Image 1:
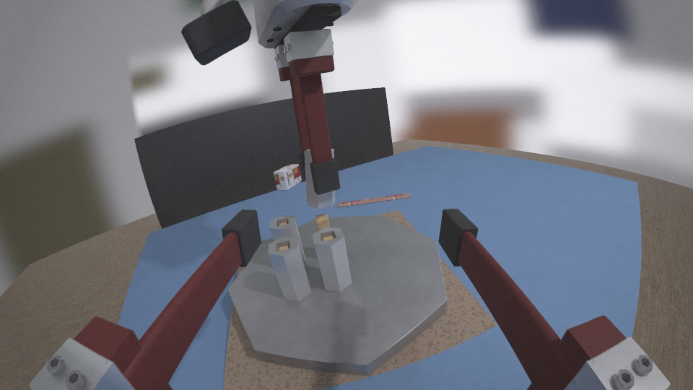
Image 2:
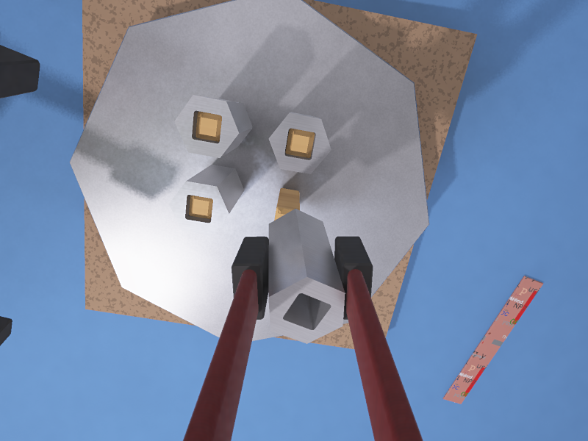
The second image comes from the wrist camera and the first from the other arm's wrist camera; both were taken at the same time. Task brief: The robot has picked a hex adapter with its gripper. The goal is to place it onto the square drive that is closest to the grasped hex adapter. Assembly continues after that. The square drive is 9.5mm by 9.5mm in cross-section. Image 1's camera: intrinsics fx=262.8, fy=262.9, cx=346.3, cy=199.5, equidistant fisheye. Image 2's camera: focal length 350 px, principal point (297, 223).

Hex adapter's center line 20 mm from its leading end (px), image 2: (300, 266)
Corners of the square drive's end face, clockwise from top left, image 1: (315, 215), (325, 212), (327, 217), (317, 219)
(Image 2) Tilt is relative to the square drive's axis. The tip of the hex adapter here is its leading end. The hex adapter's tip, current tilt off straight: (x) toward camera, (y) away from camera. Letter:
x
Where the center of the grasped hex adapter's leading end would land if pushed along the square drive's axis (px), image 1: (323, 213)
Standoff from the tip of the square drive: 8 mm
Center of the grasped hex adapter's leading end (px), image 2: (296, 236)
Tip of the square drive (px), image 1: (321, 216)
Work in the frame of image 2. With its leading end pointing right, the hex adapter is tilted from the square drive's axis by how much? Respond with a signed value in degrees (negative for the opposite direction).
-4
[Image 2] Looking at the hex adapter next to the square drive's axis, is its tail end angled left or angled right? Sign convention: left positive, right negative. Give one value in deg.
-4
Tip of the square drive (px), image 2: (286, 221)
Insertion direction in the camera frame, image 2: [0.00, -0.31, 0.95]
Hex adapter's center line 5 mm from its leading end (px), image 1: (321, 197)
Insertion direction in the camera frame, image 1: [0.13, 0.90, 0.43]
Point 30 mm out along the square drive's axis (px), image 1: (314, 180)
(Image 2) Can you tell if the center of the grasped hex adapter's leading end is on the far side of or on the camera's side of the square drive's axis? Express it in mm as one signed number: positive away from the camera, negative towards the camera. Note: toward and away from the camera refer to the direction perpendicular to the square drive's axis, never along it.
3
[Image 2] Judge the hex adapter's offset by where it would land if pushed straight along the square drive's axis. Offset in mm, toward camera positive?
-3 mm
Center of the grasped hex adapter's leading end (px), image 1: (321, 203)
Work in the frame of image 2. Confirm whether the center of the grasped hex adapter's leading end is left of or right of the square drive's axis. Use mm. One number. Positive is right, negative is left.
4
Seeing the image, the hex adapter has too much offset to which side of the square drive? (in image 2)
The right
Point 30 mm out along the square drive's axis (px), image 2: (283, 251)
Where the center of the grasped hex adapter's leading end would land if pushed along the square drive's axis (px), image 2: (296, 228)
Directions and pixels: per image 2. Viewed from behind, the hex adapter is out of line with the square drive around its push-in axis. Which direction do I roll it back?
Counterclockwise
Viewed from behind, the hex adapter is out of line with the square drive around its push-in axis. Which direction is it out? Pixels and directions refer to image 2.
Clockwise
